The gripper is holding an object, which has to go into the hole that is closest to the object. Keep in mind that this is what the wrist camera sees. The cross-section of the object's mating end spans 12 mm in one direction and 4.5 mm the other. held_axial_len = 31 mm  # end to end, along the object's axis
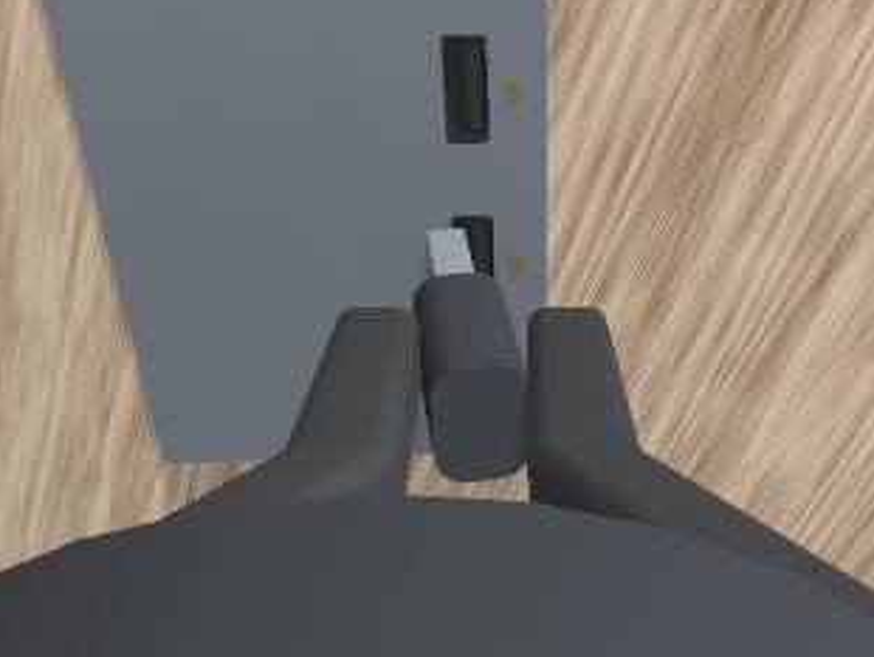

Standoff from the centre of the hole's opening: 2 mm

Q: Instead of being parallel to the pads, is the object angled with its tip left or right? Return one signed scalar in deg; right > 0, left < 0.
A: -9

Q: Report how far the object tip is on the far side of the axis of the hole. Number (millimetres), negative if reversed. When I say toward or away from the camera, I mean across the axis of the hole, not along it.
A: 0

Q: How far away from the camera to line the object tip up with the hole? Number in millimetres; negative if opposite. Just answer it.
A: 0
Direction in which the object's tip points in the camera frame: [-0.22, -0.63, 0.75]
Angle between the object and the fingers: 10°

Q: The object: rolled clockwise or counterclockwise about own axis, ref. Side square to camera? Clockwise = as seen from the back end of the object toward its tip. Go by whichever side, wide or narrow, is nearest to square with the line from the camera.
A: Clockwise
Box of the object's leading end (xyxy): [424, 227, 467, 317]
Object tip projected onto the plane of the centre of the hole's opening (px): (447, 264)

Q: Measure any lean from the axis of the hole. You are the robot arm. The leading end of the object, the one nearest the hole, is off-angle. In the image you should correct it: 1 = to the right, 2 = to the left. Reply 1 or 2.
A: 1

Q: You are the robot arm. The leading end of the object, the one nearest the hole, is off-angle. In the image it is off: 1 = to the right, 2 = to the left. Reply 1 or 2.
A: 2
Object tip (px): (447, 273)
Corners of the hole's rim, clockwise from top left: (450, 216), (492, 215), (495, 304), (456, 305)
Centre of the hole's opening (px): (473, 261)
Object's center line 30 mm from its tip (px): (480, 422)
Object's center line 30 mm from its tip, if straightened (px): (446, 428)
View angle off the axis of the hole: 31°

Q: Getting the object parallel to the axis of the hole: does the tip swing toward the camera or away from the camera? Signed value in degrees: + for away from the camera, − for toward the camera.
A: -1
